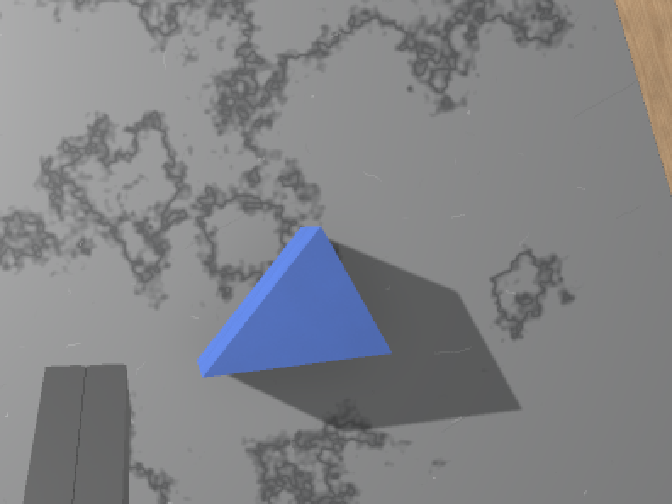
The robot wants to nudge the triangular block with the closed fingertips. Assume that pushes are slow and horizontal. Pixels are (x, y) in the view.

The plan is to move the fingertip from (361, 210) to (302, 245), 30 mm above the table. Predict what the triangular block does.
It slides, and turns counterclockwise by about 30° (seen from above).

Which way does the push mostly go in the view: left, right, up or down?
left
